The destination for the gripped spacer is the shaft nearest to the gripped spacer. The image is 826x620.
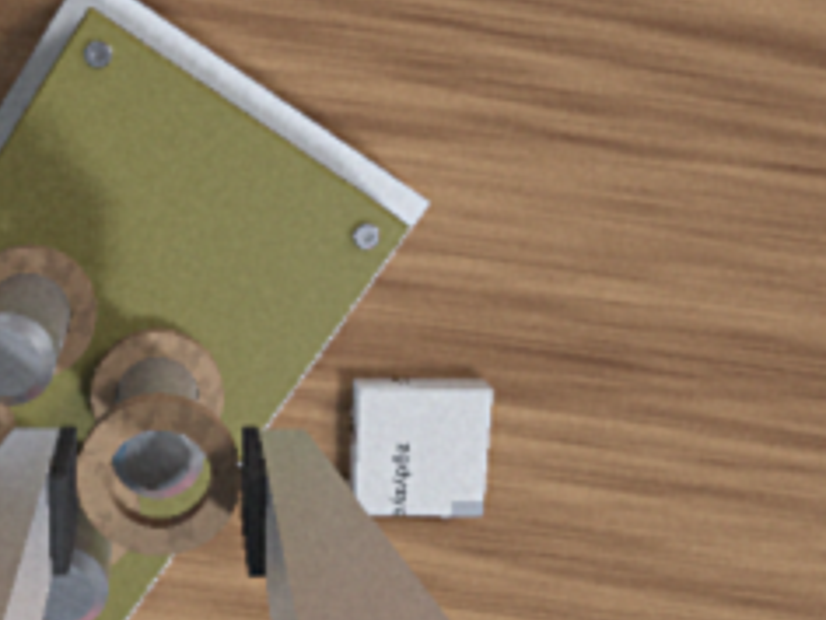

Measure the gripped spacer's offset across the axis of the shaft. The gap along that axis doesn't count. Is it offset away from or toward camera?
Toward
